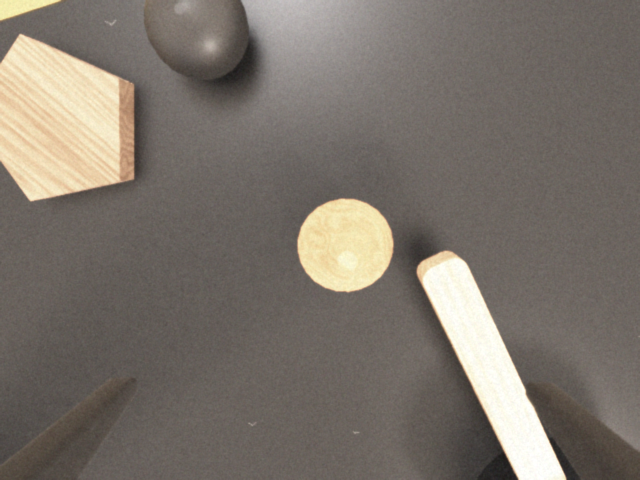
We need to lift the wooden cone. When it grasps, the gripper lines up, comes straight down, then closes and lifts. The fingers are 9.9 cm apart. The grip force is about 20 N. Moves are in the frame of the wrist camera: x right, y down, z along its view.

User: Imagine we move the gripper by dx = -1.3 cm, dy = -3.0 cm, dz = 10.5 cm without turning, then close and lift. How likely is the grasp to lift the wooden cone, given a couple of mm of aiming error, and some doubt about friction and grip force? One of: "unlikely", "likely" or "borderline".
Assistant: borderline

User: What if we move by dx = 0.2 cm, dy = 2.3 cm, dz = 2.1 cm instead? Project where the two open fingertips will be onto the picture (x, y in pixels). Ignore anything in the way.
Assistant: [175, 432] and [496, 437]

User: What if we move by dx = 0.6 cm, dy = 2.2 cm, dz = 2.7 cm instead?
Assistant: [195, 419] and [500, 423]
